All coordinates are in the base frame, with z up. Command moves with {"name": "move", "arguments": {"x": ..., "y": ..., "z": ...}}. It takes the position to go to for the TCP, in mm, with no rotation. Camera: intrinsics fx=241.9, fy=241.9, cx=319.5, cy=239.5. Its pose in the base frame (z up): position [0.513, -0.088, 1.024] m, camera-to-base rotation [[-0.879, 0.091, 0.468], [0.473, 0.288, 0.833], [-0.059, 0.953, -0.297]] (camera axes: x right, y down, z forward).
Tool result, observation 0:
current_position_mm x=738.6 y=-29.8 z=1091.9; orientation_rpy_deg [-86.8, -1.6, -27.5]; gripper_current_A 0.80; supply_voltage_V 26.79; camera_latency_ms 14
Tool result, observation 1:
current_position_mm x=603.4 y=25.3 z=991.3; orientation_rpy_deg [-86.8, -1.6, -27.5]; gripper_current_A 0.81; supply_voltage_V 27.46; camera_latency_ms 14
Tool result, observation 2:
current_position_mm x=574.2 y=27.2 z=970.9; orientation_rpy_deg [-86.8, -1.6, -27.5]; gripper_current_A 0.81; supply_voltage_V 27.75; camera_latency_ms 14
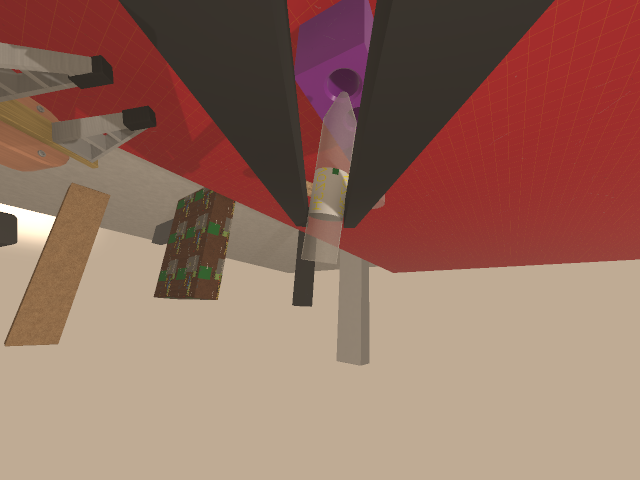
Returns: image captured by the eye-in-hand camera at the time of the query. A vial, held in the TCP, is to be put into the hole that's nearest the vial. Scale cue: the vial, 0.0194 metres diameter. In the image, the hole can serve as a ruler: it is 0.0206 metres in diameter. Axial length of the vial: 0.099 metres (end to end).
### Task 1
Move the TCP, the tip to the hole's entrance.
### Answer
{"name": "move", "arguments": {"x": 578.4, "y": 34.2, "z": 955.3}}
